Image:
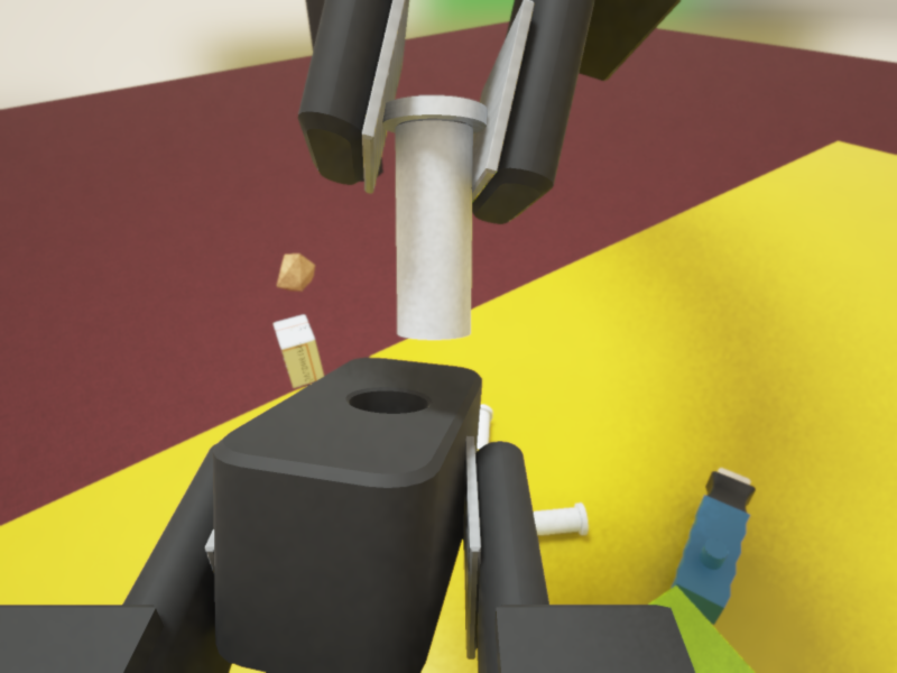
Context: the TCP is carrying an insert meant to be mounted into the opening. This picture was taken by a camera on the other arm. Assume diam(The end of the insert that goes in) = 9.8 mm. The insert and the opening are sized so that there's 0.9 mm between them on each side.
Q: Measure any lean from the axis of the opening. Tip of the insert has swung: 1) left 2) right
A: 2
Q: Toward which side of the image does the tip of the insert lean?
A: Right
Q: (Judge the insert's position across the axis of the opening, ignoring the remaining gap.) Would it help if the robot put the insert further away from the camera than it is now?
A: Yes
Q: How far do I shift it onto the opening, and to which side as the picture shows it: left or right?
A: 5.7 mm to the left
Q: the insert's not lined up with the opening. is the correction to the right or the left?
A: to the left
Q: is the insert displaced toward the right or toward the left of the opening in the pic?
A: toward the right
